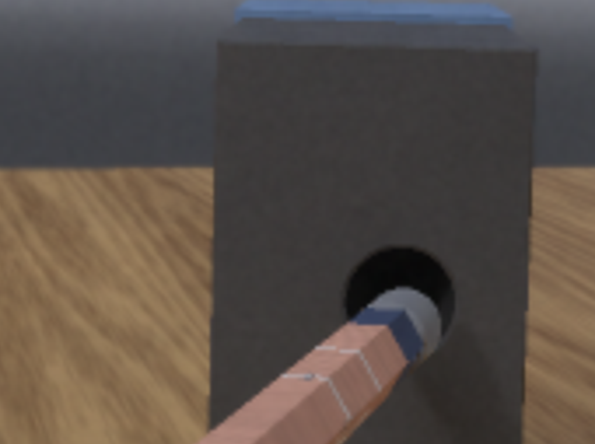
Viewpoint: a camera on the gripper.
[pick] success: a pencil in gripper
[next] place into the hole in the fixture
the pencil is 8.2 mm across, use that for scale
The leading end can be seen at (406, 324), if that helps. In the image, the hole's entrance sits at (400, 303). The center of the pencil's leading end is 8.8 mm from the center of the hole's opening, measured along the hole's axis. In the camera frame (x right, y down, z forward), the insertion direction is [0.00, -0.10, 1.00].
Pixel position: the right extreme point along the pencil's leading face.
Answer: (434, 325)

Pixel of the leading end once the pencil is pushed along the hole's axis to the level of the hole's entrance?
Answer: (404, 308)

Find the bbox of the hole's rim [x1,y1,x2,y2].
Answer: [345, 249, 455, 357]

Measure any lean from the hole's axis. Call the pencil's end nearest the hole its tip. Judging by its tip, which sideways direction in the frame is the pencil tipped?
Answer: Right

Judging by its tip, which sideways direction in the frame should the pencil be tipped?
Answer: Left

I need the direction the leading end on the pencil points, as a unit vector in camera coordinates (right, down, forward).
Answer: [0.22, -0.08, 0.97]

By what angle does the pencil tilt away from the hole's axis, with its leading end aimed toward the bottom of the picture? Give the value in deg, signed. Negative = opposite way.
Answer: 1

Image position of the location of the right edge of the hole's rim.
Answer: (455, 303)
